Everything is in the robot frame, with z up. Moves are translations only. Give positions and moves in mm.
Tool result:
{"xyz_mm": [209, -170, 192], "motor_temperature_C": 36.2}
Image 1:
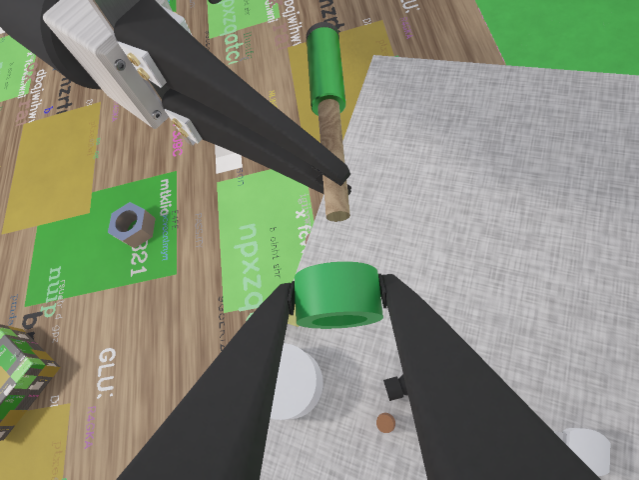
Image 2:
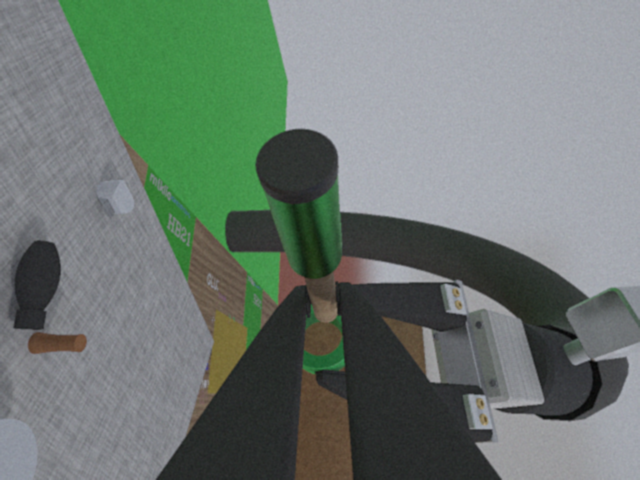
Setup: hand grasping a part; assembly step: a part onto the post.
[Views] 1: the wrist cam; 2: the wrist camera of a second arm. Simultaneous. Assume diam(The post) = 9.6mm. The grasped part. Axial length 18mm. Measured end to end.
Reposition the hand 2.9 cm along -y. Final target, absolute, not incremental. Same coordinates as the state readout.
[209, -199, 192]
